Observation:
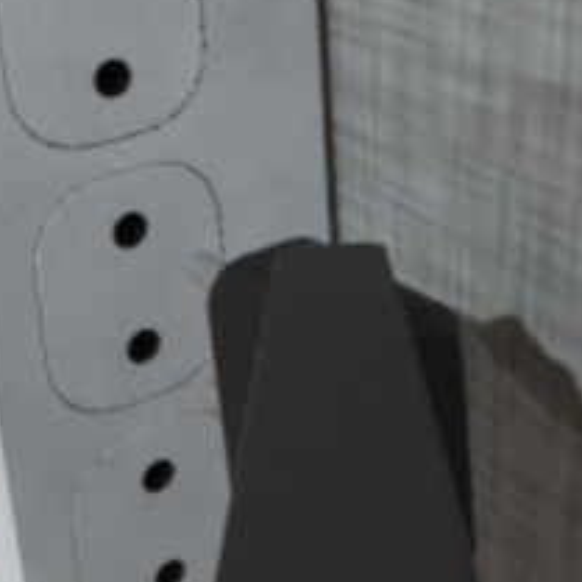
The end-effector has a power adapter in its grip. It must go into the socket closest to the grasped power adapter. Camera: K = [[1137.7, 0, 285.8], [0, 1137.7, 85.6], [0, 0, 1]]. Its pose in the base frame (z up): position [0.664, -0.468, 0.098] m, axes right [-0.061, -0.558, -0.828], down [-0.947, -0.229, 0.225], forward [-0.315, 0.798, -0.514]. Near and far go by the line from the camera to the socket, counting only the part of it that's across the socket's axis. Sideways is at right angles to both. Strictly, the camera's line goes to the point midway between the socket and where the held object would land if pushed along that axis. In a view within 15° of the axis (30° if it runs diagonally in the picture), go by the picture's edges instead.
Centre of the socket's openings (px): [137, 289]
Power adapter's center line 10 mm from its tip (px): [241, 355]
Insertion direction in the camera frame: [-0.56, -0.23, 0.80]
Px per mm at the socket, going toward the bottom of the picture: 7.0
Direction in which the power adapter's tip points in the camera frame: [-0.54, -0.17, 0.83]
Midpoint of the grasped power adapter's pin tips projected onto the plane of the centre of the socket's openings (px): [152, 286]
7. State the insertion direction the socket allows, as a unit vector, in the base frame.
[0.00, 1.00, 0.00]
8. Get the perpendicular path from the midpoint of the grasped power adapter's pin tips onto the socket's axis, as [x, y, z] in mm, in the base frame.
[0.4, 0.0, 2.4]
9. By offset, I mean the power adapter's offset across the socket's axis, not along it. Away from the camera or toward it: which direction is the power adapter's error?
Away from the camera.
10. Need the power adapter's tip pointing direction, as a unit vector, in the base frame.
[-0.07, 1.00, -0.02]
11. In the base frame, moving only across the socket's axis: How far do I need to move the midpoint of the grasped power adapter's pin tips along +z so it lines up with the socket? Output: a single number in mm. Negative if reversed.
2.4
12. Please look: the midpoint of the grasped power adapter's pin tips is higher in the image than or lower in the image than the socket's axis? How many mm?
Higher, 1.7 mm
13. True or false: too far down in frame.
False
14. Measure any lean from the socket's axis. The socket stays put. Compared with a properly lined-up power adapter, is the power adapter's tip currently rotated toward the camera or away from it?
The tip is rotated 4° away from the camera.
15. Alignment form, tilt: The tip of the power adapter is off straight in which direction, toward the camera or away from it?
The tip is off straight by 4° away from the camera.
